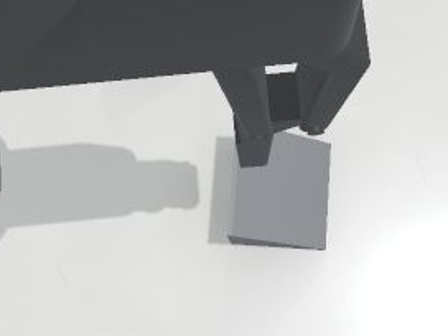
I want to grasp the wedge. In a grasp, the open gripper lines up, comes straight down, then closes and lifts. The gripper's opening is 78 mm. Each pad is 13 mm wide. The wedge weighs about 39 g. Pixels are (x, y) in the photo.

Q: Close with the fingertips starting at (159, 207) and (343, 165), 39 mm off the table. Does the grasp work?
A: No
